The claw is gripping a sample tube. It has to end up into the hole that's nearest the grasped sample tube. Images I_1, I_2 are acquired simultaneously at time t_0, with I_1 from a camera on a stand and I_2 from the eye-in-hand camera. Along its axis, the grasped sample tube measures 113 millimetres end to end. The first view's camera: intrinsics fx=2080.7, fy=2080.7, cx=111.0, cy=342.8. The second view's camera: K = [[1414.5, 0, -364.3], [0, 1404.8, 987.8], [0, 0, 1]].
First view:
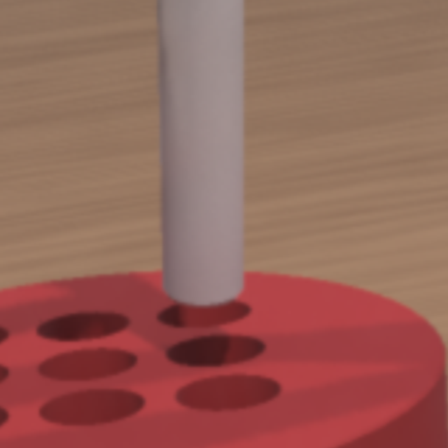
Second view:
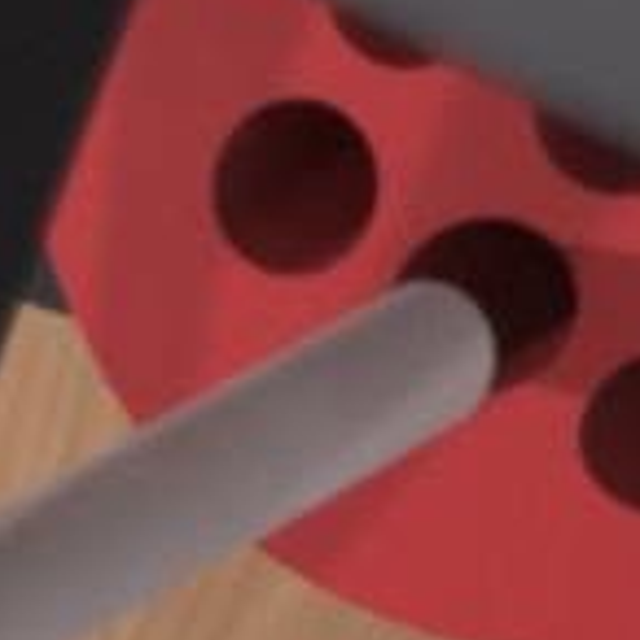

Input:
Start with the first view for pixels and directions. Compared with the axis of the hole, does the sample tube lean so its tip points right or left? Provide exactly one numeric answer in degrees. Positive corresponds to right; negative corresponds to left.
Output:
-4
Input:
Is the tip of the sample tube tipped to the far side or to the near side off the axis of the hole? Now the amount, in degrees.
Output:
13° to the far side
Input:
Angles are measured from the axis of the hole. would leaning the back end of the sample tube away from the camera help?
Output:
yes
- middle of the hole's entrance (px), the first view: (215, 350)
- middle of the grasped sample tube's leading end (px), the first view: (203, 289)
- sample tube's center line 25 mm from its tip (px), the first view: (201, 155)
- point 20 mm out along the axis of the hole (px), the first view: (205, 237)
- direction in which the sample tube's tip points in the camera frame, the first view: [0.03, 0.86, 0.51]
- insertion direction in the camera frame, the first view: [0.10, 0.95, 0.31]
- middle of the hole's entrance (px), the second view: (479, 308)
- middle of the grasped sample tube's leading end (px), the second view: (431, 353)
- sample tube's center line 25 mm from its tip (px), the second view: (237, 463)
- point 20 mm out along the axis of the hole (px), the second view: (378, 412)
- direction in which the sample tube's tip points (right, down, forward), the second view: [0.83, -0.50, 0.24]
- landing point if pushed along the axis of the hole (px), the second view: (486, 297)
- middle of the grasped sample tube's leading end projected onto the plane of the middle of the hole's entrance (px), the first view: (208, 351)
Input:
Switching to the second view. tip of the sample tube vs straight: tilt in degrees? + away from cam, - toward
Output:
-5°
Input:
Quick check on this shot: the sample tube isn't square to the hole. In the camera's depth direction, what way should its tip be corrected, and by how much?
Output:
Away from the camera, 5°
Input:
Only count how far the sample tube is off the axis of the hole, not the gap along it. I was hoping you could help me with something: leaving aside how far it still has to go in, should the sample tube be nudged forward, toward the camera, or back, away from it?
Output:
back
